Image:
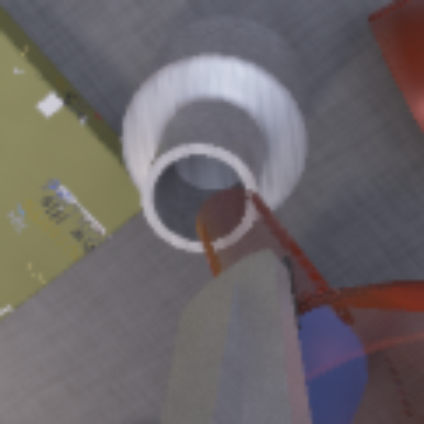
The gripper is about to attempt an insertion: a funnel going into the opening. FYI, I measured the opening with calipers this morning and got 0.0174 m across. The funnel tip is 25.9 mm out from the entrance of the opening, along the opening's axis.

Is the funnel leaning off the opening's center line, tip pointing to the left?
yes
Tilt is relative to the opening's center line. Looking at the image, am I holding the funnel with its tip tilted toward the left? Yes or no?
Yes
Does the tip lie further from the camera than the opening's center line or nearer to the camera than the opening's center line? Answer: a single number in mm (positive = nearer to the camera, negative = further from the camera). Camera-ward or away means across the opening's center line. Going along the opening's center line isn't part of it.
8
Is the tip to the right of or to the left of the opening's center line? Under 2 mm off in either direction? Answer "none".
right
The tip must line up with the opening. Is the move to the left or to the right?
left
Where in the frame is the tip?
x=233, y=221
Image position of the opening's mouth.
x=199, y=199
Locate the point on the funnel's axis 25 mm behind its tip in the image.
x=273, y=295
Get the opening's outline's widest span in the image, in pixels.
96 px
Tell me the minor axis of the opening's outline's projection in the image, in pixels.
87 px
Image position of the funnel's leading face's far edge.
x=226, y=254
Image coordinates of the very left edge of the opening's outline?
x=153, y=189
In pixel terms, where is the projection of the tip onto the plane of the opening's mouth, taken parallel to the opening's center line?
x=242, y=165
